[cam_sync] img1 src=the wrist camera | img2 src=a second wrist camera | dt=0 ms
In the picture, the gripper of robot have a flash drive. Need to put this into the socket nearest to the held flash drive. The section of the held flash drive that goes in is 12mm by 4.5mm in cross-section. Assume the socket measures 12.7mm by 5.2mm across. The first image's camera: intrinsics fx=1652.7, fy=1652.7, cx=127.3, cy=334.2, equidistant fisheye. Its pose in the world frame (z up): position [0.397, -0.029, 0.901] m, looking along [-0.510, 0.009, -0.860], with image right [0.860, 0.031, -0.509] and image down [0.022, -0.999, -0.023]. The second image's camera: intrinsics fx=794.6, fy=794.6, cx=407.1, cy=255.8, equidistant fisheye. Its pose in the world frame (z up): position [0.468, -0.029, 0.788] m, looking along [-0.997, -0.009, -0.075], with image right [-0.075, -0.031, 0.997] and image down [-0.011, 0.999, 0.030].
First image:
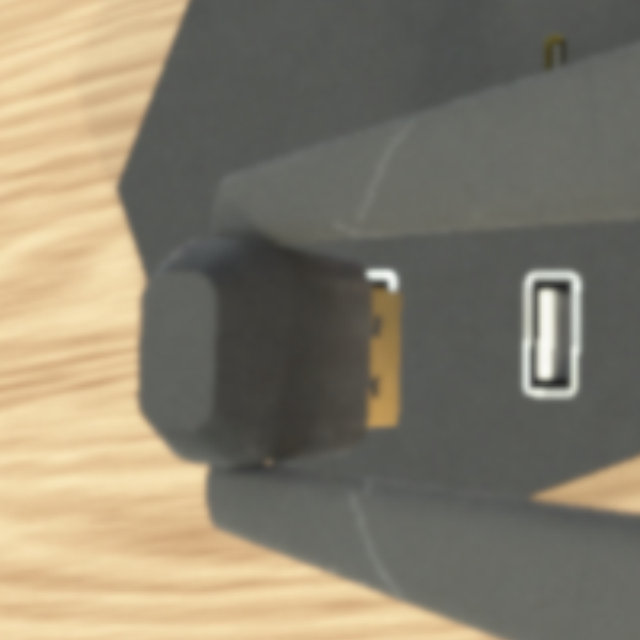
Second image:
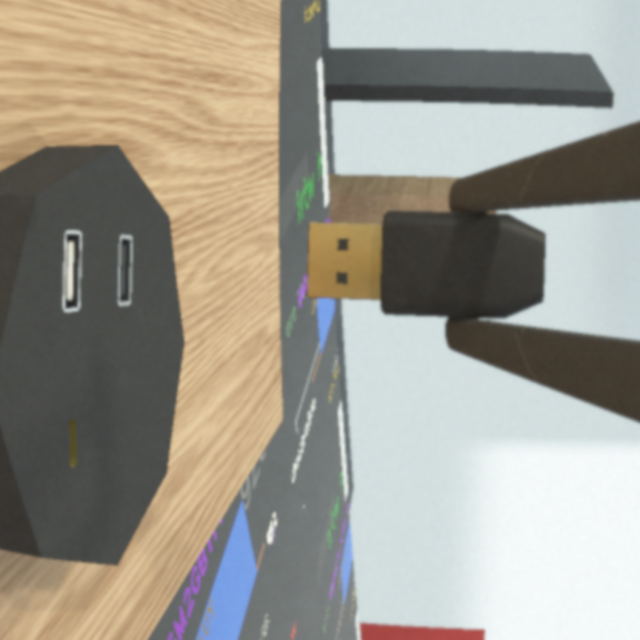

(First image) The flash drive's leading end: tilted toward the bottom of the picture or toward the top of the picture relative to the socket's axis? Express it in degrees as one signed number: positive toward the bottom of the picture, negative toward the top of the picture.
0
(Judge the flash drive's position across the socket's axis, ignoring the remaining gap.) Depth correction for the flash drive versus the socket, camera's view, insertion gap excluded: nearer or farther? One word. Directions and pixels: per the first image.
nearer
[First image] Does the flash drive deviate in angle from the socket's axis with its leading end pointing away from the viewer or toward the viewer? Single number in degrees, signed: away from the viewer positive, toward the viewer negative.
0
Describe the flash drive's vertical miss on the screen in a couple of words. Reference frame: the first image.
Too far down
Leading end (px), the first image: (377, 356)
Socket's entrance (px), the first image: (551, 334)
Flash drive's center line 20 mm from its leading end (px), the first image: (282, 354)
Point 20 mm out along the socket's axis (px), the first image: (497, 329)
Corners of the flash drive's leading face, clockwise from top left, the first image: (356, 289), (402, 290), (398, 424), (352, 422)
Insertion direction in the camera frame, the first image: [0.51, 0.02, 0.86]
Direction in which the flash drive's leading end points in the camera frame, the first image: [0.51, 0.02, 0.86]
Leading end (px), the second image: (309, 260)
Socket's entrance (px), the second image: (72, 271)
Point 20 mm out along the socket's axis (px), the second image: (180, 275)
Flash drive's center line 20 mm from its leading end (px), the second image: (433, 264)
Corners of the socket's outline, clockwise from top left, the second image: (66, 232), (80, 233), (78, 308), (64, 309)
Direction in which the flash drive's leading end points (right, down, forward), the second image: [-1.00, -0.03, 0.07]
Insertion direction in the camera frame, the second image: [-1.00, -0.03, 0.07]
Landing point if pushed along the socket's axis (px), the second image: (85, 252)
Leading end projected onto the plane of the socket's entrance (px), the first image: (510, 360)
